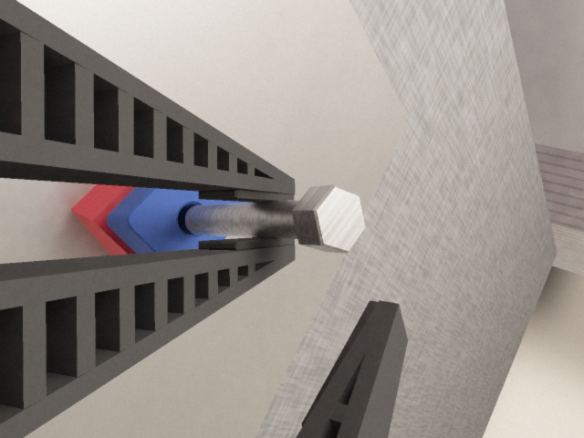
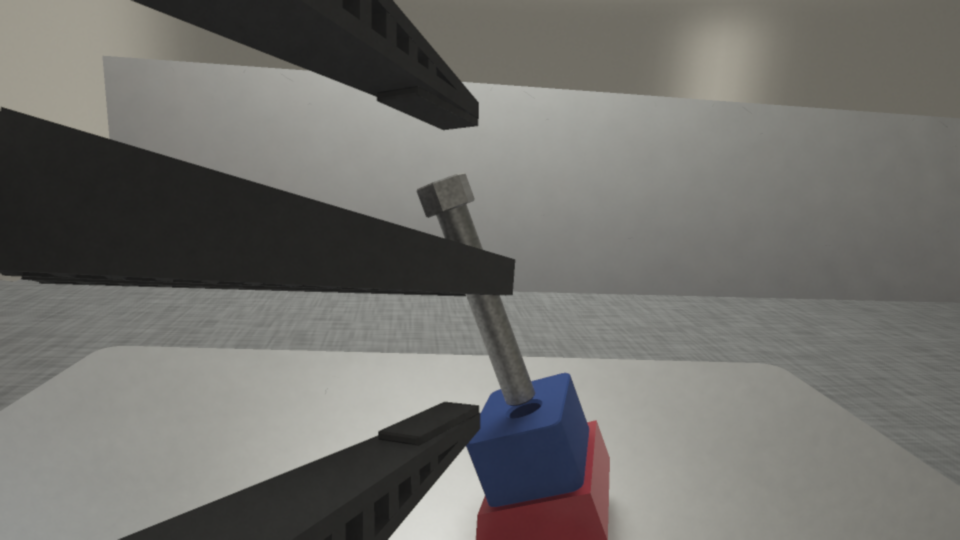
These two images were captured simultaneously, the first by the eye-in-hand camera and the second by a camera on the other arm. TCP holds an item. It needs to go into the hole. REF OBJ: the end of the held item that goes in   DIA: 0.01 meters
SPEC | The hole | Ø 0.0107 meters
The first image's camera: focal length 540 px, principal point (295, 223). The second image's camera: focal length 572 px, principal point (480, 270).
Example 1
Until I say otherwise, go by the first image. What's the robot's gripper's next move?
It's lined up and straight, so slide it straight in.
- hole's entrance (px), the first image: (193, 219)
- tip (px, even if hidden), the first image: (197, 220)
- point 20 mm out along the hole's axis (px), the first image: (221, 219)
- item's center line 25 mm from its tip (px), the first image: (234, 219)
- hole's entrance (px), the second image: (524, 408)
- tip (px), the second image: (521, 399)
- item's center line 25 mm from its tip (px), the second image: (494, 327)
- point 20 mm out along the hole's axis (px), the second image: (502, 351)
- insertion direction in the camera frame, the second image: [0.34, 0.93, 0.12]
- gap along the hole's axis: 3 mm
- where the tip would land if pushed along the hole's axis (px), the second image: (524, 408)
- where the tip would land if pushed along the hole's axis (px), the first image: (193, 220)
